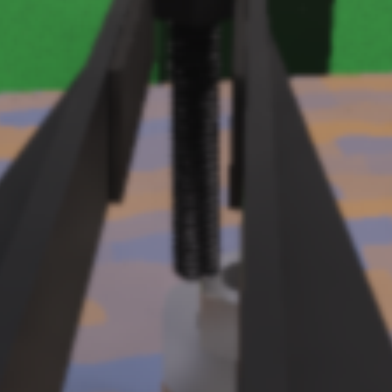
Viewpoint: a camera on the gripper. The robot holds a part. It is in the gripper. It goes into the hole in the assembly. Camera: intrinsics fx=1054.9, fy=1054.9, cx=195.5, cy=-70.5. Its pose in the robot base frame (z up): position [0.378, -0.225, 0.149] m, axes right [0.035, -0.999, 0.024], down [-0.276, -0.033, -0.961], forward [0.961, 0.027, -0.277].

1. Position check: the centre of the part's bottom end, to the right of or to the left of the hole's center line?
Left

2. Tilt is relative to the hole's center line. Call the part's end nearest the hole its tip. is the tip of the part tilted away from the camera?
no

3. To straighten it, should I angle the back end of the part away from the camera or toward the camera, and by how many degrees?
Toward the camera, 3 degrees

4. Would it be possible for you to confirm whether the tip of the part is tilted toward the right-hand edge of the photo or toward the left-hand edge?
It is tilted toward the right-hand edge.

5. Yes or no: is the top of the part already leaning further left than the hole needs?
yes

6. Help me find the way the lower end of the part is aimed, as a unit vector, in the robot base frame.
[-0.05, -0.04, -1.00]

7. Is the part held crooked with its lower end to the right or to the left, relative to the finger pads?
Right

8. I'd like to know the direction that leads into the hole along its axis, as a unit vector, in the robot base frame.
[0.00, 0.00, -1.00]

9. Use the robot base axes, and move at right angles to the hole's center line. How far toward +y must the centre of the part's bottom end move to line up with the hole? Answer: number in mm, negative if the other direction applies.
-8.0

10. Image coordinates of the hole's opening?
x=246, y=276

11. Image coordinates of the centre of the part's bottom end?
x=196, y=269

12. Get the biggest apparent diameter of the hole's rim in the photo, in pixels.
54 px

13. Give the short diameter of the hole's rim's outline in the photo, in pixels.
32 px

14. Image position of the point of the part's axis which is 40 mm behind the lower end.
x=194, y=32

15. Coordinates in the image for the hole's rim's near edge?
x=246, y=292

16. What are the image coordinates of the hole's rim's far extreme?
x=246, y=261

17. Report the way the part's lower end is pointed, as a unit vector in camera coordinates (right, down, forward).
[0.01, 0.97, 0.23]

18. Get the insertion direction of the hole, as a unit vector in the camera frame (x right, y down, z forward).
[-0.02, 0.96, 0.28]

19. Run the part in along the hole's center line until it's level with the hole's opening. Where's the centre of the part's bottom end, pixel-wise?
x=196, y=279

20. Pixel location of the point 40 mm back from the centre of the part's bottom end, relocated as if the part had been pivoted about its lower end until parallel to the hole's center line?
x=203, y=36

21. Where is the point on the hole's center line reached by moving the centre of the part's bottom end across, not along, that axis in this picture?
x=246, y=267
